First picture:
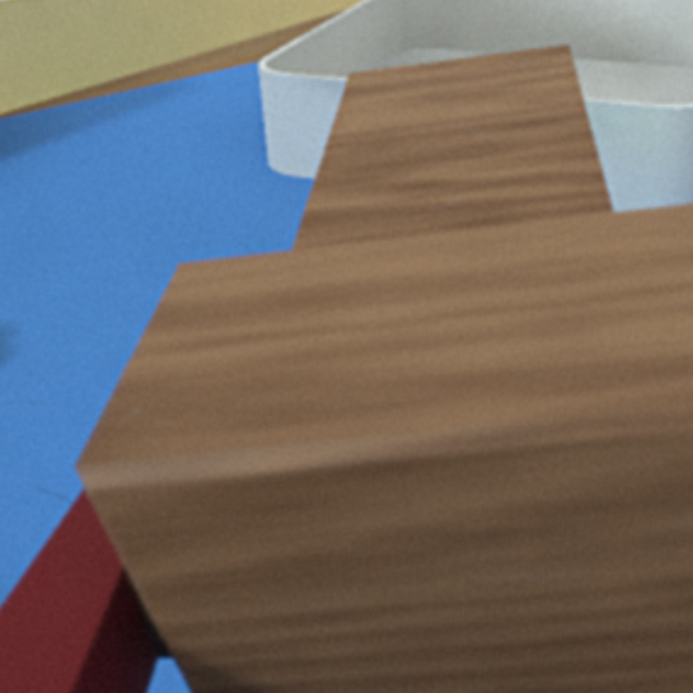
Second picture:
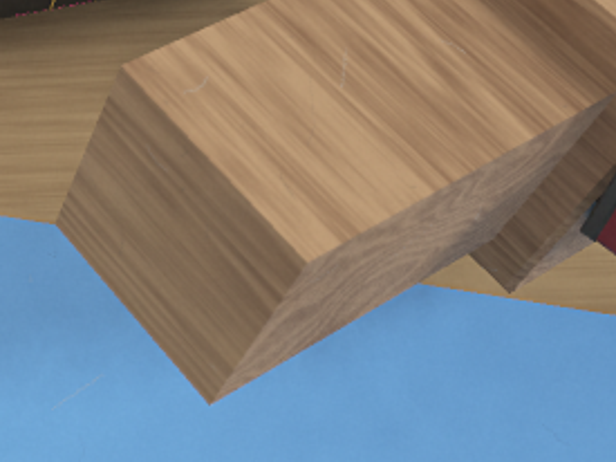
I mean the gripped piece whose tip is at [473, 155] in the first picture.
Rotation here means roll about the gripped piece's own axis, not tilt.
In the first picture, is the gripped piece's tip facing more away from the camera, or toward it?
Away
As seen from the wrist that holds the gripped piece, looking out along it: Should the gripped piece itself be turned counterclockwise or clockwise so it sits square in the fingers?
Clockwise
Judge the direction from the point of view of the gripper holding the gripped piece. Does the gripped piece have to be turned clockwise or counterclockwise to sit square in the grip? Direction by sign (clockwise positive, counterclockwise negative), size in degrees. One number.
+8
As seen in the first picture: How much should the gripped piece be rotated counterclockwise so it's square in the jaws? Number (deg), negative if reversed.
-8
